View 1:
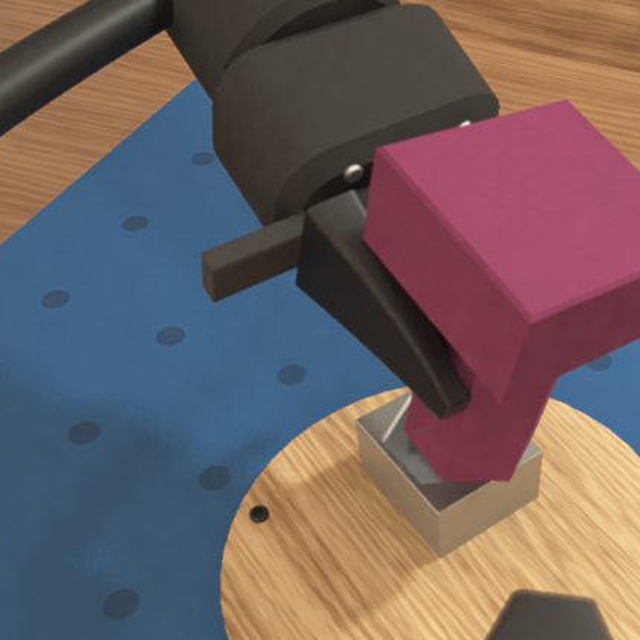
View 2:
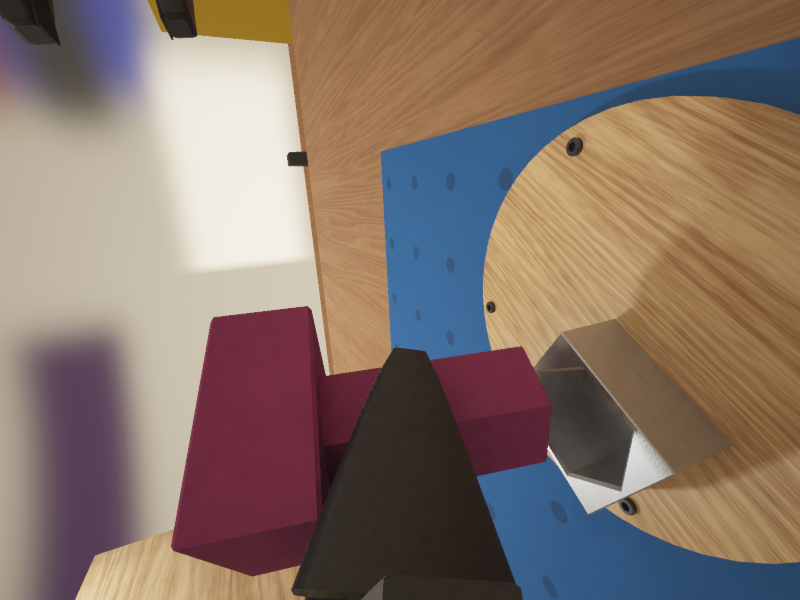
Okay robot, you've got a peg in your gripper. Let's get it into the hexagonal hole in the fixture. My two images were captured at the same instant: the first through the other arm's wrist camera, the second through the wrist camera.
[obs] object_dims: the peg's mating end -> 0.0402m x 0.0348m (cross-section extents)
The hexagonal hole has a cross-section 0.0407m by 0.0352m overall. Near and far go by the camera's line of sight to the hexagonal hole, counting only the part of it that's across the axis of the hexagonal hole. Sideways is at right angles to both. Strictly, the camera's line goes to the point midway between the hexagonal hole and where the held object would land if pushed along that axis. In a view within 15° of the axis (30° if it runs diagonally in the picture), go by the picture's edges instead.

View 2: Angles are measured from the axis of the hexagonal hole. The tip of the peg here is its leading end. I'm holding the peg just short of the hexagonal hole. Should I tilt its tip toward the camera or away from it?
Away from the camera.
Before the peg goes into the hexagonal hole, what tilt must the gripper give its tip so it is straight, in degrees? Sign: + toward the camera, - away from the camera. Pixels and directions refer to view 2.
-9.5°
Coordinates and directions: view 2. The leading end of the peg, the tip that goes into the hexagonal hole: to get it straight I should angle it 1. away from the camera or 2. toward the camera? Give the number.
1
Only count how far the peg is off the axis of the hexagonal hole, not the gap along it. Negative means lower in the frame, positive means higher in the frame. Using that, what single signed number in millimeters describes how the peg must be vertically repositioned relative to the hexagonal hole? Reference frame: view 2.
-12.5 mm
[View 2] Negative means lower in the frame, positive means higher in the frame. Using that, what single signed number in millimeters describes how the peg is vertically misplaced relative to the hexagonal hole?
+12.5 mm
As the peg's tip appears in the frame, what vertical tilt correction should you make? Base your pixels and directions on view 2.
Tip tilted up
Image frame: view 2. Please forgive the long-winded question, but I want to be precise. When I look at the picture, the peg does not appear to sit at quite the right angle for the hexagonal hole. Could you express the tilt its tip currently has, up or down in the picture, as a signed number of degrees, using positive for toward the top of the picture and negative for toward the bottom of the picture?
-7.3°
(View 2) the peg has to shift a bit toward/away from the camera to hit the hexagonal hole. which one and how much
toward, 2.4 mm
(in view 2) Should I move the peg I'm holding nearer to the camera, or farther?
I should move it nearer.
